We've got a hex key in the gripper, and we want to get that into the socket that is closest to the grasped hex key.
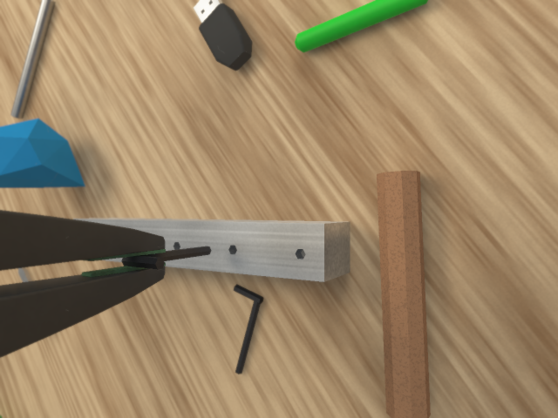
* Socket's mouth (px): [232, 249]
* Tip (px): [208, 250]
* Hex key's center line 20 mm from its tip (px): [168, 255]
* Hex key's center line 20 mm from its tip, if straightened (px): [168, 255]
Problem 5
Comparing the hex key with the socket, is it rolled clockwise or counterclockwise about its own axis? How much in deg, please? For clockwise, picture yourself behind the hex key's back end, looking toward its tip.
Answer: Can't tell exactly from this view: somewhere between 23° clockwise and 8° counterclockwise. A closer look or another angle would help.
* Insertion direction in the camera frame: [0.51, 0.00, 0.86]
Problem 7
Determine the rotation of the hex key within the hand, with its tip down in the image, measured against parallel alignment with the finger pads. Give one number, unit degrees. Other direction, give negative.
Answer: 0
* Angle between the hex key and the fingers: 0°
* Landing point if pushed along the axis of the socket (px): [221, 248]
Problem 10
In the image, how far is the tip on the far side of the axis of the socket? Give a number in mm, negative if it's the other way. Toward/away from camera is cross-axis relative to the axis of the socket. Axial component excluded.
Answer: +5.6
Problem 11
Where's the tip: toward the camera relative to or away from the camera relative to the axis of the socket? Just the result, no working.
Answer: Away
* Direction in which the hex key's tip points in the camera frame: [0.51, 0.00, 0.86]
